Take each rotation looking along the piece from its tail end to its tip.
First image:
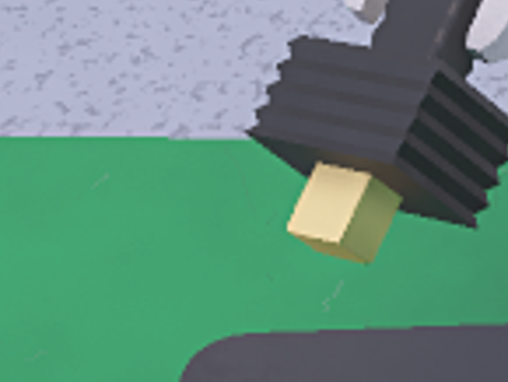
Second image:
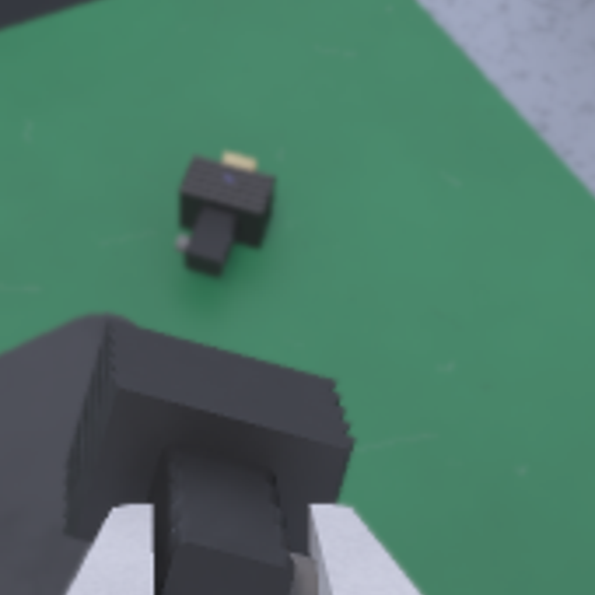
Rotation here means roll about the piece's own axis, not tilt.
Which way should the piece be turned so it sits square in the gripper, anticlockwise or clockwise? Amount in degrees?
16 degrees anticlockwise
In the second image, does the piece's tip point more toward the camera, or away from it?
away
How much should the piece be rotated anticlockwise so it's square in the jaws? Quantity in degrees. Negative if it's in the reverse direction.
16
